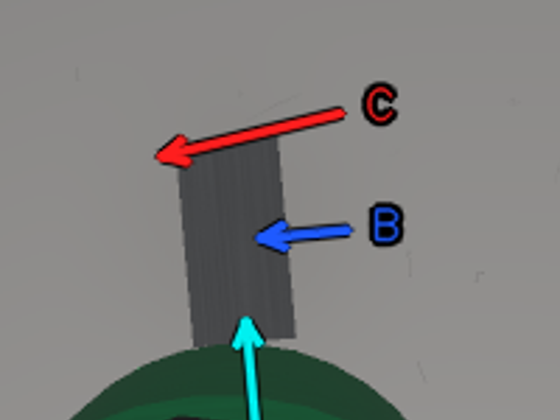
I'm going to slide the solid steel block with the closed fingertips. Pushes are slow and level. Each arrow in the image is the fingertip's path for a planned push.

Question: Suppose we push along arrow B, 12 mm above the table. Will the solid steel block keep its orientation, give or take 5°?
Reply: Yes.
